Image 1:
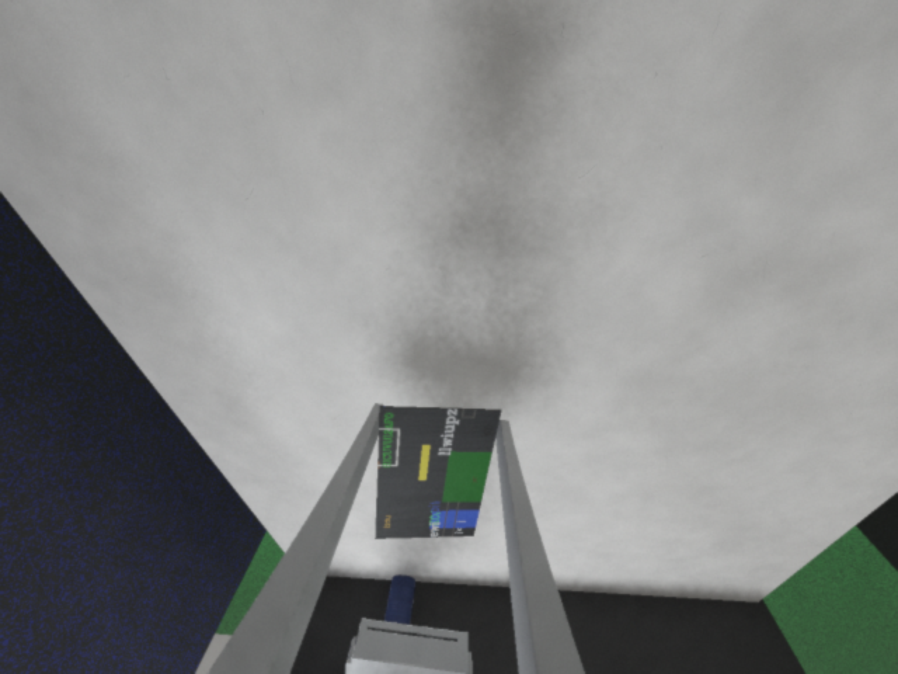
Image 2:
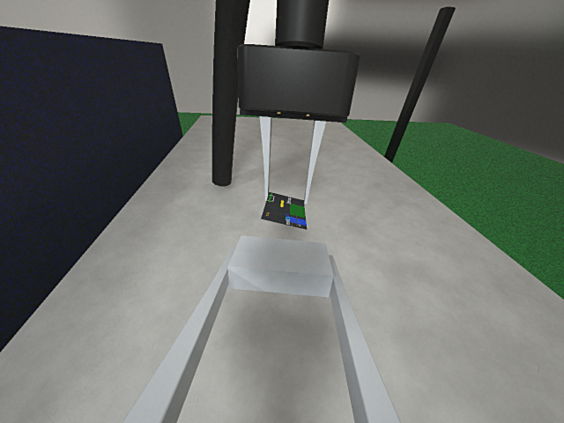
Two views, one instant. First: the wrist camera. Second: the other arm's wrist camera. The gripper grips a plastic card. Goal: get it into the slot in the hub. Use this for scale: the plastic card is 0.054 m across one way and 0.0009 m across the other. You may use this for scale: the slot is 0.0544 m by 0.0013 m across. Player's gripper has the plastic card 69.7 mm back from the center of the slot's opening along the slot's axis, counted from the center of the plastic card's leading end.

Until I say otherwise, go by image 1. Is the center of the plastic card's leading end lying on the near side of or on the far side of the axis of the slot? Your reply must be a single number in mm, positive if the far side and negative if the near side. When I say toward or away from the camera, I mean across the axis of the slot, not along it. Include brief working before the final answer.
Image 1: leading end at [425, 537], slot at [412, 634]
Image 2: leading end at [284, 224], slot at [280, 253]
Let g be the gap along the axis, d the offset away from image 1's camera, and s the offset to the right in image 1
s ≈ 0.4 mm
In image 1 it looks 39.3 mm out along the axis: 0.4 g + 0.92 d = 39.3
In image 2 it looks 32.6 mm out along the axis: 0.61 g - 0.79 d + 0.01 s = 32.6
Solving: g = 69.6 mm, d = 12.5 mm
=> +12.5
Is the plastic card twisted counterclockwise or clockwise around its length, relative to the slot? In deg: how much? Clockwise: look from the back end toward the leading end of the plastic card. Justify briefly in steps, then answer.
Across its leading end, its midline runs from [377, 538] to [471, 535]
Matched to the slot, that would run from [379, 530] to [472, 543]
So it's rolled about 9° counterclockwise
=> 9 degrees counterclockwise
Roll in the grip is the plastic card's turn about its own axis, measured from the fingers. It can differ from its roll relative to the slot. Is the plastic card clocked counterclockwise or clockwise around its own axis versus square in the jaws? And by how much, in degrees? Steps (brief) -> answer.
Across its leading end, its midline runs from [377, 538] to [471, 535]
Square in the fingers, that would run from [379, 530] to [472, 543]
So it's rolled about 10° counterclockwise
=> 10 degrees counterclockwise
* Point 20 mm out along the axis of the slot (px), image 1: [414, 615]
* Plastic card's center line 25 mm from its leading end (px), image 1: [429, 505]
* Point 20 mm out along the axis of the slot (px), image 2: [282, 239]
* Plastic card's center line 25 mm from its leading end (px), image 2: [284, 214]
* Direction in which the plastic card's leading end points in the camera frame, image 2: [-0.05, 0.44, -0.90]
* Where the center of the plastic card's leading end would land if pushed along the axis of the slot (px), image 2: [280, 265]
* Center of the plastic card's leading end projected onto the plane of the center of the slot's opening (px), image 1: [416, 609]
